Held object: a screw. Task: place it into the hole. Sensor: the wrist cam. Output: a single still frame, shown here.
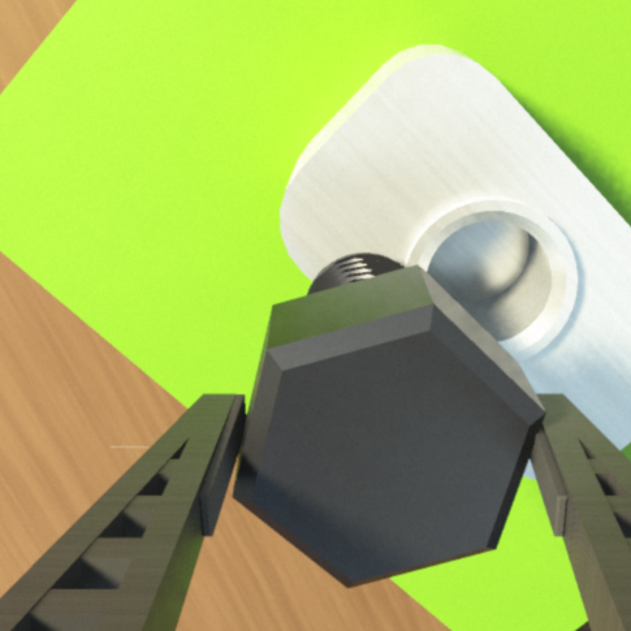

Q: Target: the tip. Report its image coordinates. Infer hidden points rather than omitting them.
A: [364, 309]

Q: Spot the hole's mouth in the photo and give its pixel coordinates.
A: [490, 287]

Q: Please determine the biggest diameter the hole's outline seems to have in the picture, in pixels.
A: 130 px

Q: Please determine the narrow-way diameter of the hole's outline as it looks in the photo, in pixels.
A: 121 px

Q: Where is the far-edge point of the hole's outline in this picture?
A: [499, 346]

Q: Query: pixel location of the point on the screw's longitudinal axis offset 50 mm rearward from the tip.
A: [386, 447]

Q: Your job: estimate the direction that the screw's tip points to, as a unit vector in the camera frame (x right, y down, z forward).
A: [-0.07, -0.40, 0.92]

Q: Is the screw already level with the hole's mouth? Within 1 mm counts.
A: Yes

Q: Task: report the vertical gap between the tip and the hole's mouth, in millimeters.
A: 0.6 mm

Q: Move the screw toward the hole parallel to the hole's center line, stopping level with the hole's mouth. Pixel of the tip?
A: [364, 308]

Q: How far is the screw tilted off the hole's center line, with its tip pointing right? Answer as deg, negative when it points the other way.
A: -3

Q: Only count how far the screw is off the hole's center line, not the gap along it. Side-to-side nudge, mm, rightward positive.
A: 20.5 mm

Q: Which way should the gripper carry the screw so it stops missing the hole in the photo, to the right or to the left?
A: It should carry it to the right.

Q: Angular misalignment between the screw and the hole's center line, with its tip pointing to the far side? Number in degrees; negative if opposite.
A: -1
